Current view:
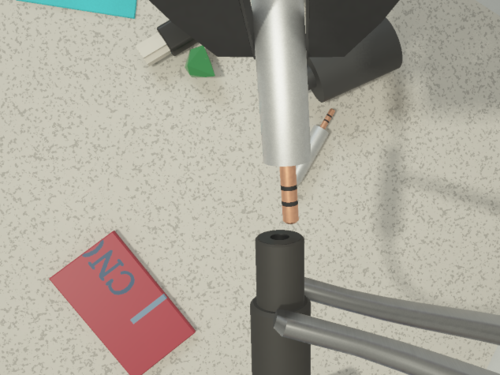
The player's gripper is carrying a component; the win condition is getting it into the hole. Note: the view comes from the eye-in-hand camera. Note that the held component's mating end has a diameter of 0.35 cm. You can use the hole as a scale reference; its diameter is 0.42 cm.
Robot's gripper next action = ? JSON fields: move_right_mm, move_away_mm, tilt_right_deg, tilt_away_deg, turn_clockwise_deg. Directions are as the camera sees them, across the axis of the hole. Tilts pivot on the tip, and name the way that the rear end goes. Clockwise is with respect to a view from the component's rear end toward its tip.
{"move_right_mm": -2.5, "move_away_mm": -1.9, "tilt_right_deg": 3, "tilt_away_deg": 3, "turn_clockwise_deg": 0}
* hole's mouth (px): (279, 237)
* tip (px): (291, 222)
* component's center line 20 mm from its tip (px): (285, 132)
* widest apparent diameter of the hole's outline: 19 px
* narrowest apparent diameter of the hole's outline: 6 px
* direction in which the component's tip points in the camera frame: [0.05, 0.96, 0.28]
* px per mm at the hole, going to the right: 4.6
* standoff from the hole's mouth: 3 mm
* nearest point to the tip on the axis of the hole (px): (279, 225)
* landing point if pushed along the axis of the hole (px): (291, 233)
